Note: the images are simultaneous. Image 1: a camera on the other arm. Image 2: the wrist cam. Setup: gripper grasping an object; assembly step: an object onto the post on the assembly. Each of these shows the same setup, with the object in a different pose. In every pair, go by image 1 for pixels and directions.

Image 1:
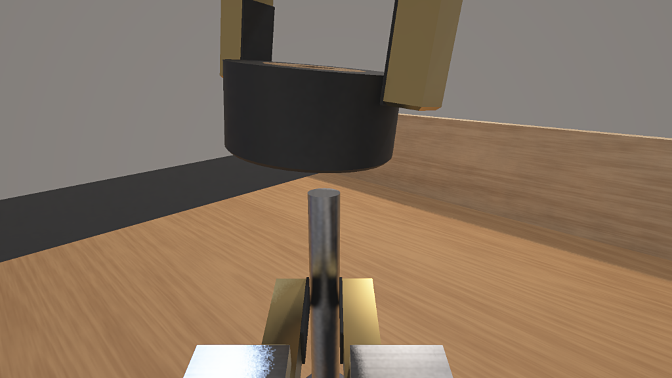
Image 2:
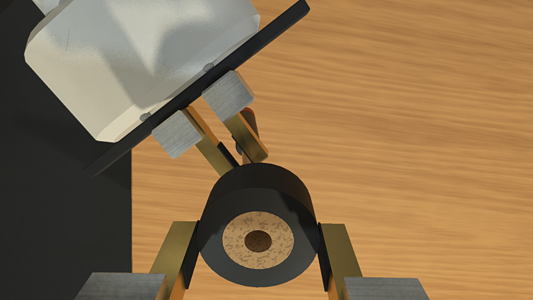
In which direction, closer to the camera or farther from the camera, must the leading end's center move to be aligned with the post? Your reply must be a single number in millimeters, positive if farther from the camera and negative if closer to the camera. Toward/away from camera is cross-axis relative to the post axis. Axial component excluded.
1
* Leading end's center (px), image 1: [309, 149]

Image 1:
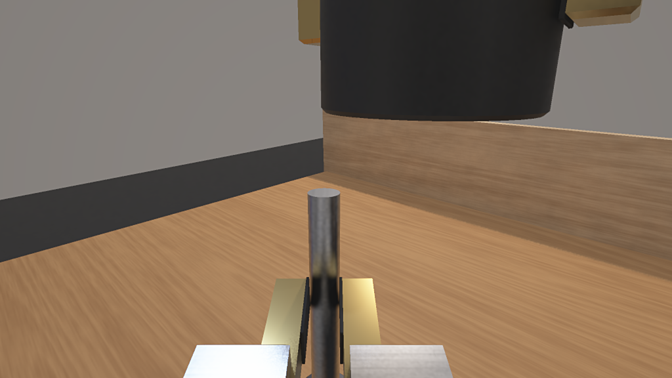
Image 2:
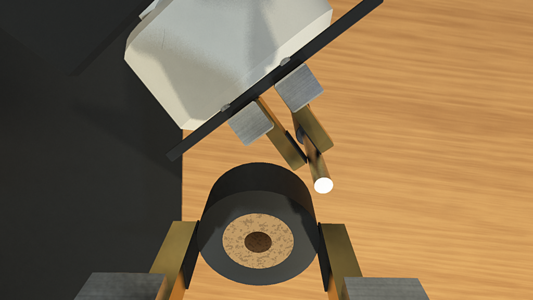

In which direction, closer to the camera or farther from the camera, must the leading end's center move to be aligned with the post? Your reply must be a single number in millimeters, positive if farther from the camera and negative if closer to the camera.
18
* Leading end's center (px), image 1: [427, 111]

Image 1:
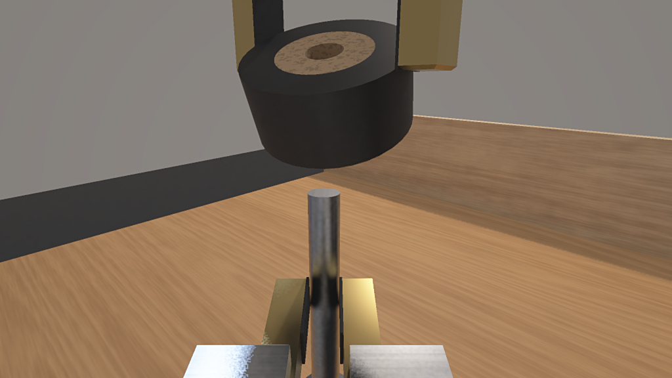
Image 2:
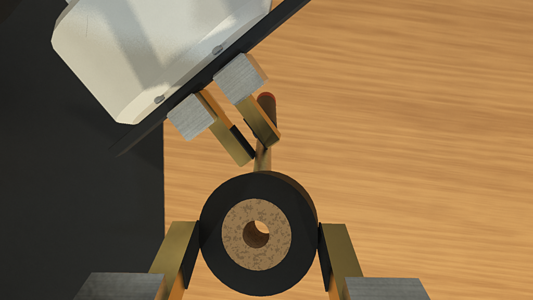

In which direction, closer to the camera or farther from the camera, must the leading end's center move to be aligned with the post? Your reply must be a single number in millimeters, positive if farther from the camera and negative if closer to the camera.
-7
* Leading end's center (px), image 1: [335, 122]

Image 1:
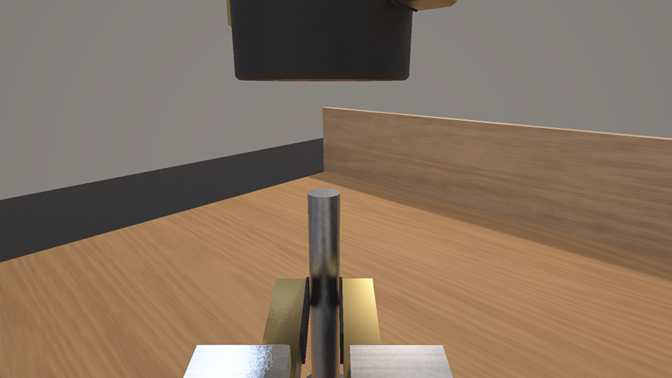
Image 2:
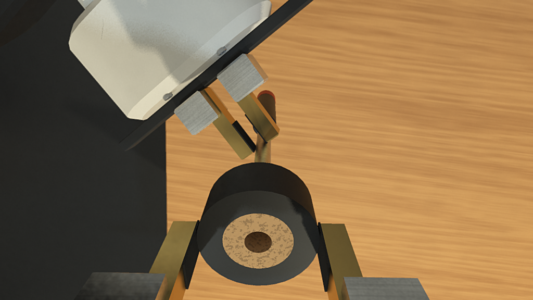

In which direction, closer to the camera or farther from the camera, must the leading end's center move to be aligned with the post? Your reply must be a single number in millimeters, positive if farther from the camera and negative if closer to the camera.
0
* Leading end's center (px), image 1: [322, 80]
